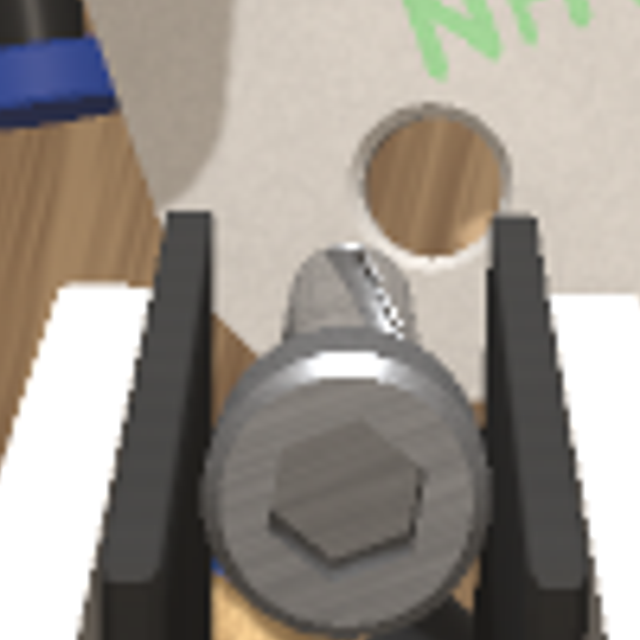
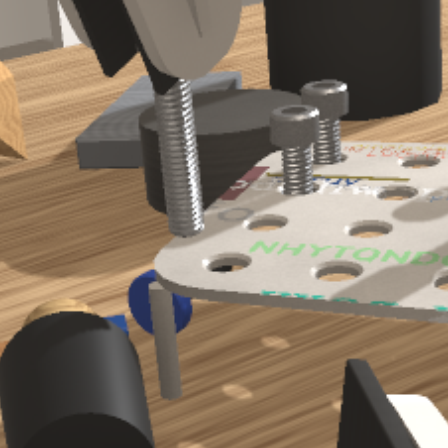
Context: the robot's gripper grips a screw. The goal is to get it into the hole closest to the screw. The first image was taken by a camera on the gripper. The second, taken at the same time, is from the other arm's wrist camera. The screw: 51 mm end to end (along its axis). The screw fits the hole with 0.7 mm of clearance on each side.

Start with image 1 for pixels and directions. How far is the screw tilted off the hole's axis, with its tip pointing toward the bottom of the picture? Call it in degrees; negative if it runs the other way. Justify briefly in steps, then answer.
Tip at [350, 303]
50 mm back along its center line: [346, 495]
If it were straight, that would be at [173, 314]
The difference has a component of 181.5 px toward the bottom of the picture
At about 23.51 px/mm, that's 181.5 / 23.51 = 7.7 mm
Its rear end leans asin(7.7 / 50) = 9° that way, so its tip points toward the top of the picture
Answer: -9
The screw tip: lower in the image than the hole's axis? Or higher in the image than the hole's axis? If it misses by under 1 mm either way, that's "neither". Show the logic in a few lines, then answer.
Tip at [350, 303], hole at [430, 186]
Gap along the axis ≈ 10.0 mm
Pushed straight in, it lands at [373, 302]
Its miss has a component of 115.1 px toward the bottom of the picture
Scale that way ≈ 15.01 px/mm
Offset = 115.1 / 15.01 = 7.7 mm
Answer: lower
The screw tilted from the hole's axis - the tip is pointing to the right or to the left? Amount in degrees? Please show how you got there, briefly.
Tip at [350, 303]
50 mm back along its center line: [346, 495]
If it were straight, that would be at [173, 314]
The difference has a component of 169.6 px to the right
At about 22.88 px/mm, that's 169.6 / 22.88 = 7.4 mm
Its rear end leans asin(7.4 / 50) = 9° that way, so its tip points to the left
Answer: left, 9°
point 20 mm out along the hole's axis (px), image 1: [389, 174]
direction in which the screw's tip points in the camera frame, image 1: [-0.04, -0.04, 1.00]
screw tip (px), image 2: [186, 228]
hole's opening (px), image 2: [226, 262]
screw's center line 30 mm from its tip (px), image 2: [173, 104]
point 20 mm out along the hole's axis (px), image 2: [219, 177]
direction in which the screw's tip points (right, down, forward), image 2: [0.12, 0.82, 0.56]
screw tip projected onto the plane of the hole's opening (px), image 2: [190, 270]
